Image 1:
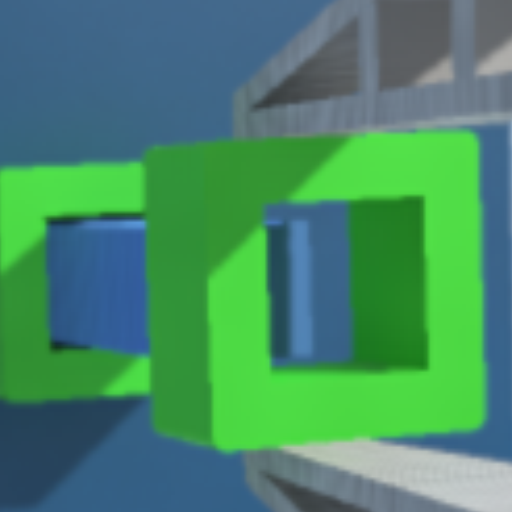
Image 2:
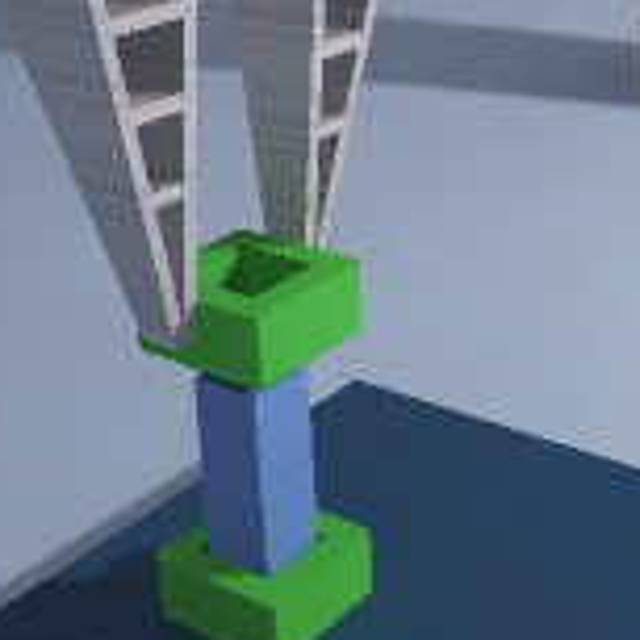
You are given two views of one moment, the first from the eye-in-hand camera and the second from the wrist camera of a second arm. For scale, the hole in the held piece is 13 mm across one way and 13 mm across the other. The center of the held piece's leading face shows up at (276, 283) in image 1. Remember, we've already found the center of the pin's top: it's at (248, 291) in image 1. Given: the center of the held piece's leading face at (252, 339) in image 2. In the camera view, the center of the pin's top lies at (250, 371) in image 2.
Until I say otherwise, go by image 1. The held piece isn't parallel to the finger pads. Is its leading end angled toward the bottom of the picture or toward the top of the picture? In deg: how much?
0 degrees
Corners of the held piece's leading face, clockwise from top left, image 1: (140, 147), (397, 136), (405, 414), (150, 435)
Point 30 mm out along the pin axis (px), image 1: (474, 310)
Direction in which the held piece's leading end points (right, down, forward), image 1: [-0.24, -0.04, 0.97]
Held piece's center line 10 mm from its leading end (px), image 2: (247, 272)
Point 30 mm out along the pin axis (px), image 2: (234, 166)
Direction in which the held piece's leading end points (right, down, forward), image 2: [0.04, 0.94, 0.34]
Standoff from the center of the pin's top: 4.5 mm
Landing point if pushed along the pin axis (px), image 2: (254, 369)
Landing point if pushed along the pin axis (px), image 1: (248, 281)
